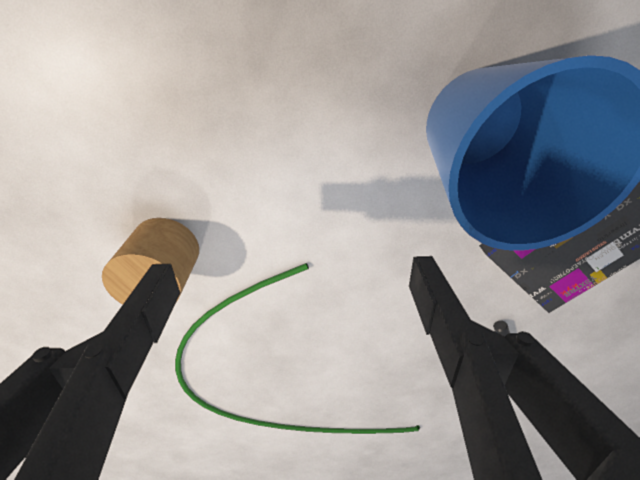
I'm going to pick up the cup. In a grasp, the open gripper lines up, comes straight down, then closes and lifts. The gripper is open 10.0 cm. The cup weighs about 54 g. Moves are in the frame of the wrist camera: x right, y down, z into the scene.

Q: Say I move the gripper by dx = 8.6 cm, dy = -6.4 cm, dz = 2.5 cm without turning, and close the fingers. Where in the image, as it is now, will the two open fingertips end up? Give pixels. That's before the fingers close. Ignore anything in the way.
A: (370, 144) and (569, 139)

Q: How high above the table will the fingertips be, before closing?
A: 2.9 cm

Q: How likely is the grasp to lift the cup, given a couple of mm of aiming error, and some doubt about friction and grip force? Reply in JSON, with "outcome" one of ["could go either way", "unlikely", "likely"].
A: {"outcome": "could go either way"}

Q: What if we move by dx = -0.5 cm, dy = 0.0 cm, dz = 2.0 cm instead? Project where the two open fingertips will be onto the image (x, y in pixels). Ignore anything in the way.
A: (182, 274) and (389, 267)

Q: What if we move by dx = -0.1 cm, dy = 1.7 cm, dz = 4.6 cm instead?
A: (209, 298) and (387, 293)

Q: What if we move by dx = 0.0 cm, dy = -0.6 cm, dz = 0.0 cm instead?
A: (176, 264) and (410, 258)

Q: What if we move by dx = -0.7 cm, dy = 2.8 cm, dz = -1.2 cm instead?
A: (146, 355) and (401, 347)

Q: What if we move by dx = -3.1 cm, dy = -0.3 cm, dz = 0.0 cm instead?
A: (103, 272) and (338, 265)

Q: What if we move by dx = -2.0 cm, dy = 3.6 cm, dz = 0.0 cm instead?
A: (128, 363) and (363, 355)

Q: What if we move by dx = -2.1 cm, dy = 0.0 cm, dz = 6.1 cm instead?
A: (183, 267) and (348, 262)

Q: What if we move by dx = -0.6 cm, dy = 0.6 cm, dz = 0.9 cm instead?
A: (172, 290) and (392, 283)
